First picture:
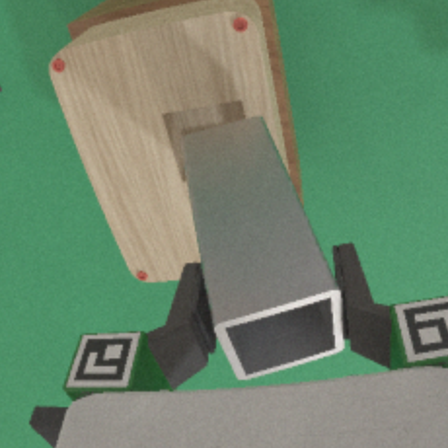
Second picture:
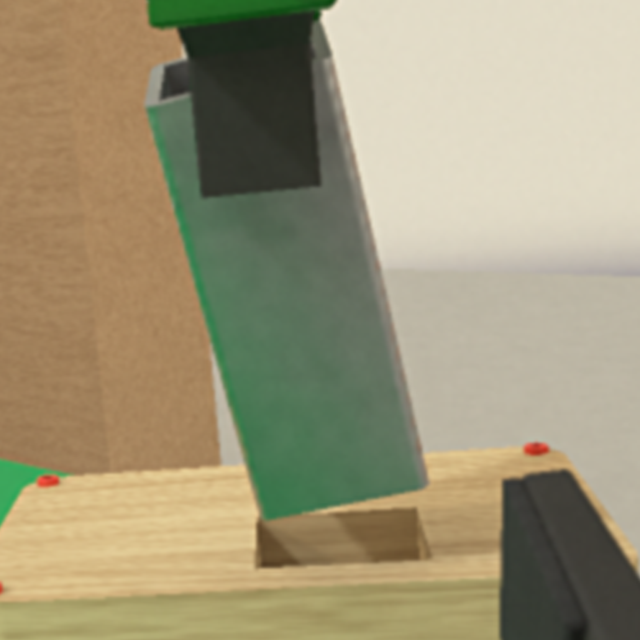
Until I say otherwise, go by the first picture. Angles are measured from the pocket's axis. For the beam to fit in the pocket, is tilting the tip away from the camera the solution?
Yes

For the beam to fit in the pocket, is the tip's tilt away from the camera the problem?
No

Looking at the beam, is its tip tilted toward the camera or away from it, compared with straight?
toward

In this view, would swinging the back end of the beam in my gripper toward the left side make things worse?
No

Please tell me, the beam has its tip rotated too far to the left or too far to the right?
Too far to the left.

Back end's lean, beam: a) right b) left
a

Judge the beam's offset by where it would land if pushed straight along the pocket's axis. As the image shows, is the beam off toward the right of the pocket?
Yes

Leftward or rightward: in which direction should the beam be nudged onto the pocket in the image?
Leftward

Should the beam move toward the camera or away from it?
away

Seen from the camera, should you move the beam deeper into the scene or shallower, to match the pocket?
Deeper
